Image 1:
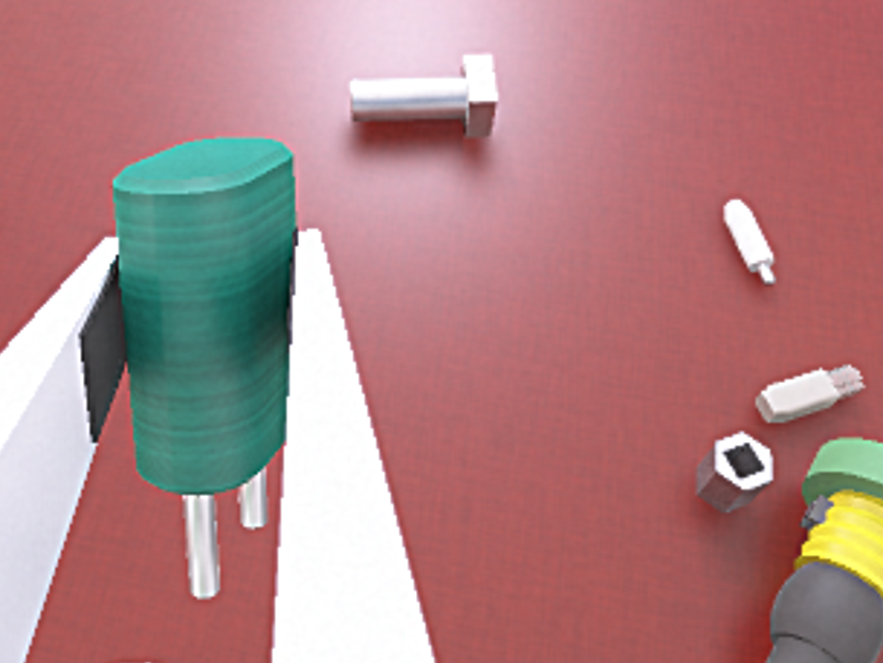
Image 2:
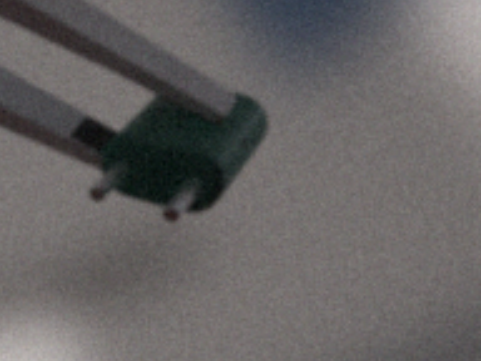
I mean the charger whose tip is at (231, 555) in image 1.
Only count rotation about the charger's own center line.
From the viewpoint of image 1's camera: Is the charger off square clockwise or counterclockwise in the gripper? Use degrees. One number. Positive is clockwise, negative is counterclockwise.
18
